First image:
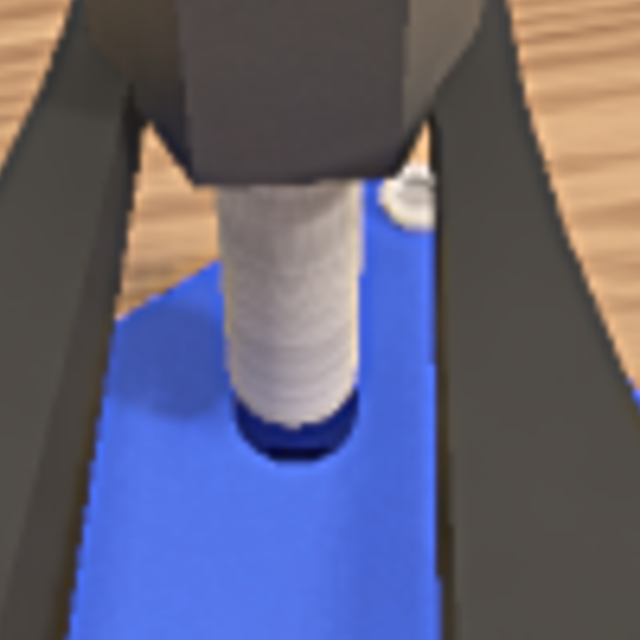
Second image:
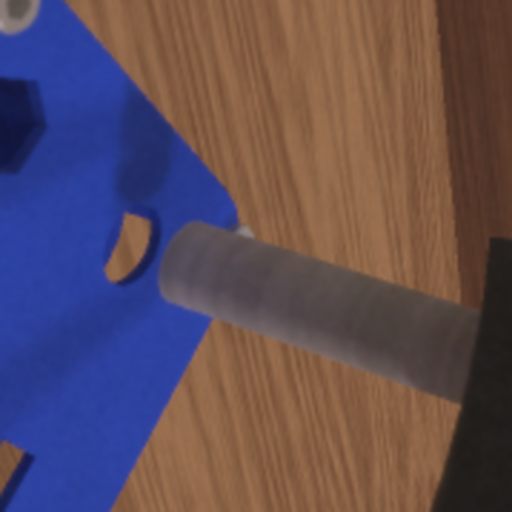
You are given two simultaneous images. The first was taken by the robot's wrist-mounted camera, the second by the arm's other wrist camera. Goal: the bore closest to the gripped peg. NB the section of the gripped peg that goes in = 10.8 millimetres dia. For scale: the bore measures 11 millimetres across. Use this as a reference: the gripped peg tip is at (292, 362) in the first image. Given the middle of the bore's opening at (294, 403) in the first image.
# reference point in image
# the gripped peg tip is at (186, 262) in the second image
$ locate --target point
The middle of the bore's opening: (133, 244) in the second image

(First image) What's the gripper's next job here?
It's lined up and straight, so push it straight in.
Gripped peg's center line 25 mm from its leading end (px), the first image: (289, 225)
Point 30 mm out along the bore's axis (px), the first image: (288, 246)
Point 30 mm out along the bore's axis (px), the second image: (327, 308)
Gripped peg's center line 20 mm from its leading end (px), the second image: (318, 306)
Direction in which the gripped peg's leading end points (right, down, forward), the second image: [-0.90, -0.21, 0.38]
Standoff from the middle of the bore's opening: 9 mm
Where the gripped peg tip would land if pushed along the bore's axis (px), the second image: (132, 244)
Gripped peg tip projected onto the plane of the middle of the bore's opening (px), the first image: (294, 404)

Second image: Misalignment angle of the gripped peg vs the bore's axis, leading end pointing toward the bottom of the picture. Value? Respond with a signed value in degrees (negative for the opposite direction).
0
